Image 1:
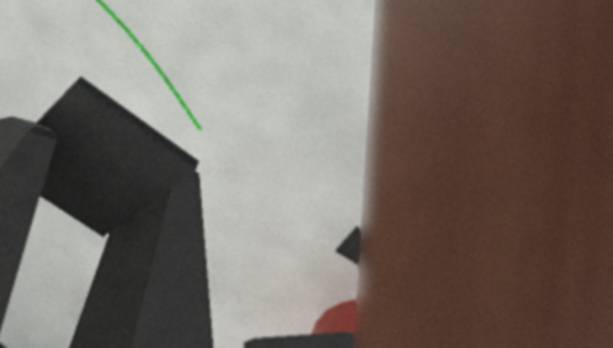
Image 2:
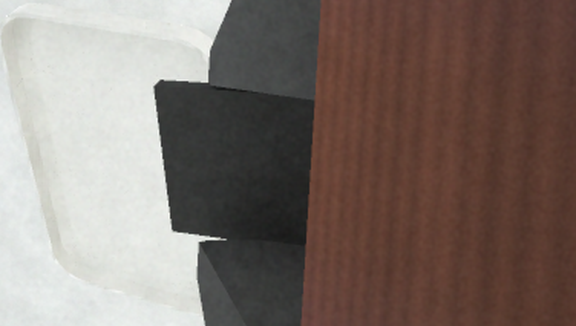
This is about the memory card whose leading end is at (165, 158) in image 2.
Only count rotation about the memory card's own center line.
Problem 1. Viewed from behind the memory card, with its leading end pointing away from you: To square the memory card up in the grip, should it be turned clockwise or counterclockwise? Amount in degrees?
24° clockwise
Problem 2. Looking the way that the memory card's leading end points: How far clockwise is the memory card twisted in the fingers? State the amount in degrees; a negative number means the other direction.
-24
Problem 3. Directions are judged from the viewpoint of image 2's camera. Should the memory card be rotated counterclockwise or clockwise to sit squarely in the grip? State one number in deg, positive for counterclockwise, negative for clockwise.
-24
